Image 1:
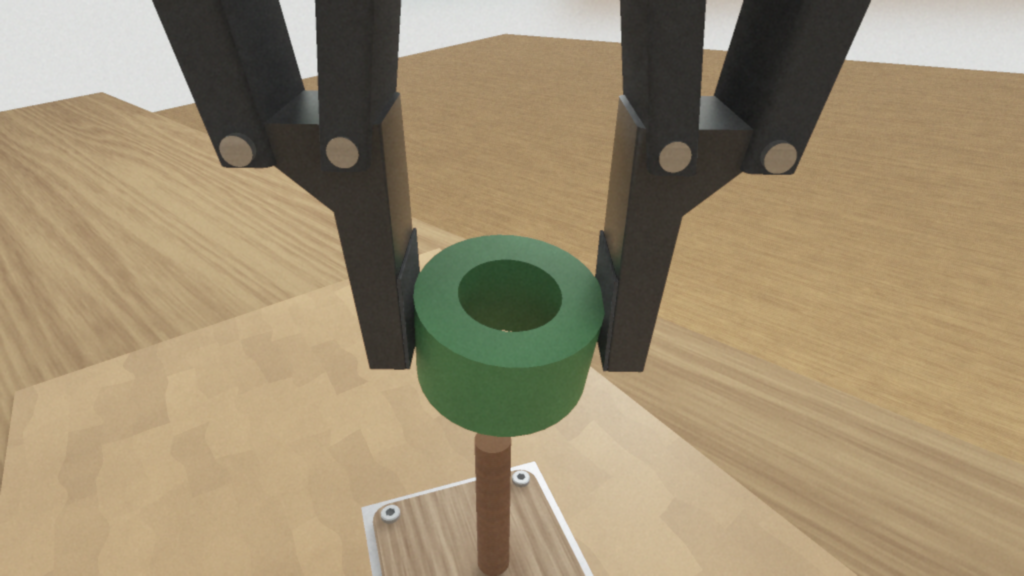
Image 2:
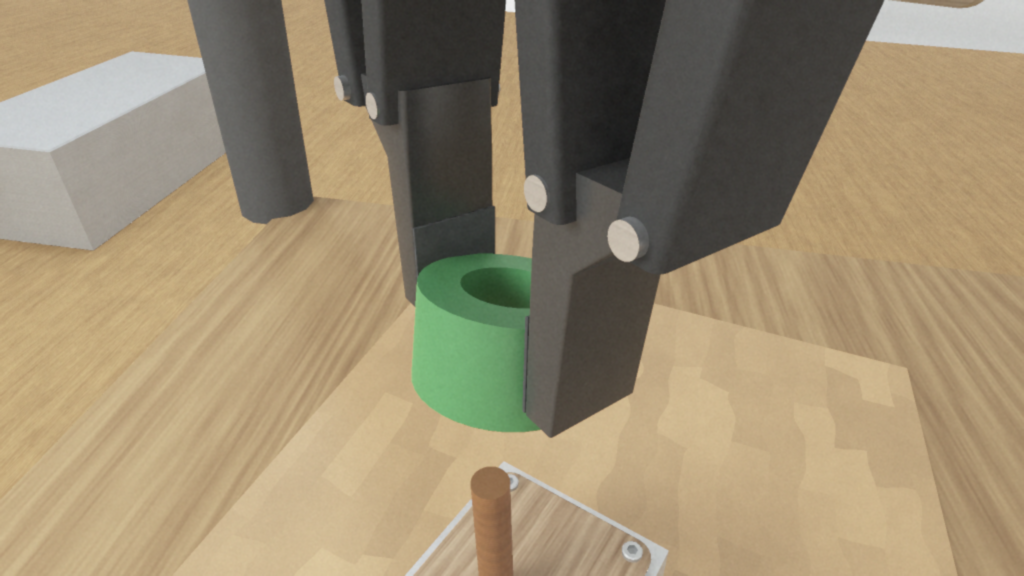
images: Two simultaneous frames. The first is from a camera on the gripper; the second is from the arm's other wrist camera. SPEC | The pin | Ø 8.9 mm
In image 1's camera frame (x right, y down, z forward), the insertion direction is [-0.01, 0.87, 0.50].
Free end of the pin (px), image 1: (492, 439)
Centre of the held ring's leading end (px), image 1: (502, 364)
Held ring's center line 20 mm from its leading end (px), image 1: (509, 296)
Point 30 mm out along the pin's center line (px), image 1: (492, 336)
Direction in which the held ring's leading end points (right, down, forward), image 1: [-0.09, 0.73, 0.68]
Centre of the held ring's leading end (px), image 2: (499, 379)
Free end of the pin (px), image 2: (490, 482)
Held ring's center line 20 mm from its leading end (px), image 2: (511, 289)
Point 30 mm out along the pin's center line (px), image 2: (484, 382)
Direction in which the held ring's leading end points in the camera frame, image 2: [-0.12, 0.92, 0.38]
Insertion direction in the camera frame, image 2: [0.02, 0.83, 0.55]
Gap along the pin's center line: 26 mm
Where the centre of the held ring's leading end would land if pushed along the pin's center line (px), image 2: (503, 465)
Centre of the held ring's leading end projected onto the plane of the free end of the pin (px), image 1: (501, 455)
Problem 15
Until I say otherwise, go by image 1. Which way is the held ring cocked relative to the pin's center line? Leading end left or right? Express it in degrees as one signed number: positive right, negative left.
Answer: -4
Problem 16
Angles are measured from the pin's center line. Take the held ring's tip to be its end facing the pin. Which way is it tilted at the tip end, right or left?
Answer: left
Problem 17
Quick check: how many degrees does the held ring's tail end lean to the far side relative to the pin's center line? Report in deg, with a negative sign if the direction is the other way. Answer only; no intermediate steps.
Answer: -13
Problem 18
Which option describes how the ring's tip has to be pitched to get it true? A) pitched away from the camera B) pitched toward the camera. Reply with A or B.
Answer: B
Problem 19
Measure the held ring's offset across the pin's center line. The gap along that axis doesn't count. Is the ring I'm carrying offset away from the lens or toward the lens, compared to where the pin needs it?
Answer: It's offset toward the lens.
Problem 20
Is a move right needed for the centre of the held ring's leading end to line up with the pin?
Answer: No
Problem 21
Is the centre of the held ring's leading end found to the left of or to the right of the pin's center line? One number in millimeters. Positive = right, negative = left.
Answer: 2
